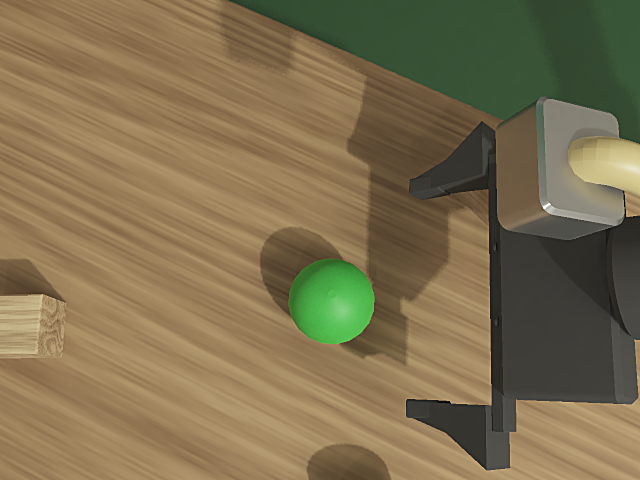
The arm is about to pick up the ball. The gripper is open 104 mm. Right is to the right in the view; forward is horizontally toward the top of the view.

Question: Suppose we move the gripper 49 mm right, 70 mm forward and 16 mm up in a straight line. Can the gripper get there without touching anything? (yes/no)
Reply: yes
